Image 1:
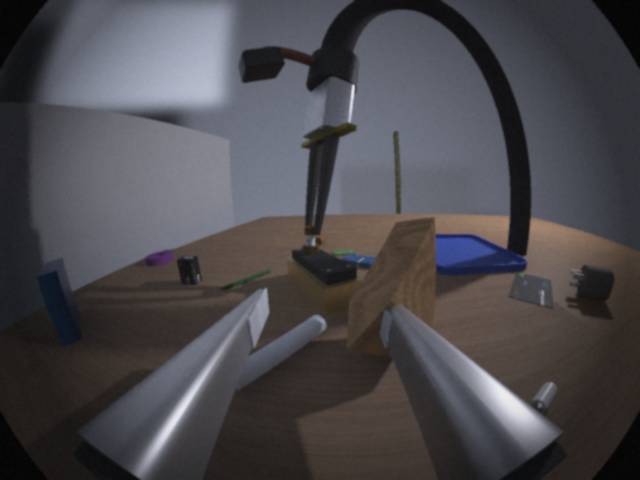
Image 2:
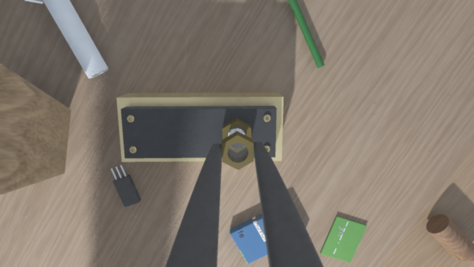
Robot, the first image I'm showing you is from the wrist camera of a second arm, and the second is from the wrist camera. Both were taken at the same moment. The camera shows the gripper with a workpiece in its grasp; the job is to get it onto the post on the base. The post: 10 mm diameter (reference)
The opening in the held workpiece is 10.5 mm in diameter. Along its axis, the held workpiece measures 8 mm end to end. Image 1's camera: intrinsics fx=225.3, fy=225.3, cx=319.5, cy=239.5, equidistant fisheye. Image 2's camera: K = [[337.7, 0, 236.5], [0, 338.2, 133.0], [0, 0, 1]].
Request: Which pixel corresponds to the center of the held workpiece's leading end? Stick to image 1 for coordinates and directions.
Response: [312, 234]

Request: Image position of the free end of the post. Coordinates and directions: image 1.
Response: [310, 237]

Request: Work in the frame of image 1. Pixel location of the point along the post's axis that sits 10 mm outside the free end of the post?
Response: [309, 228]

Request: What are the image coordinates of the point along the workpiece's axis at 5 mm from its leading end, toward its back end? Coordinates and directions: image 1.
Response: [312, 229]

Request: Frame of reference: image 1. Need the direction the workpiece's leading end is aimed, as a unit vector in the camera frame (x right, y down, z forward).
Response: [0.02, 0.98, 0.20]

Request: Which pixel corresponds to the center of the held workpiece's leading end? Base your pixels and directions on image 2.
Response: [237, 147]

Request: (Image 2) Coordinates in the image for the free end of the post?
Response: [237, 140]

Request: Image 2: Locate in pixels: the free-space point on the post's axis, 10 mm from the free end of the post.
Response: [237, 145]

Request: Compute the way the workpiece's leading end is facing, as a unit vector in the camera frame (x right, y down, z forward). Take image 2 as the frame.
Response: [-0.02, -0.26, 0.96]

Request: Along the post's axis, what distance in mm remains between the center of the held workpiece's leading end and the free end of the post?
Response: 2.8 mm

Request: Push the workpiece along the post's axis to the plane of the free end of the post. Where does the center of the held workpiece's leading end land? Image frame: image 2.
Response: [237, 146]

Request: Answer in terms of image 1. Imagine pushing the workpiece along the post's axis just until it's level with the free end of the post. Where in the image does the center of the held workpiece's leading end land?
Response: [312, 236]

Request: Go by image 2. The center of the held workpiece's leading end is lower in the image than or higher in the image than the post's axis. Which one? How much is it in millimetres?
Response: Lower, 3.1 mm

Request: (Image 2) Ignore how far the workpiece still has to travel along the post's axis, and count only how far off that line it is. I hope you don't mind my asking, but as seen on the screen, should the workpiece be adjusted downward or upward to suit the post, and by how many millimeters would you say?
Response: Upward, 3.1 mm

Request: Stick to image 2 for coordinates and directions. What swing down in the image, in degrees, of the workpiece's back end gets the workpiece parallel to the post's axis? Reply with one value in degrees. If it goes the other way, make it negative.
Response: -2.2
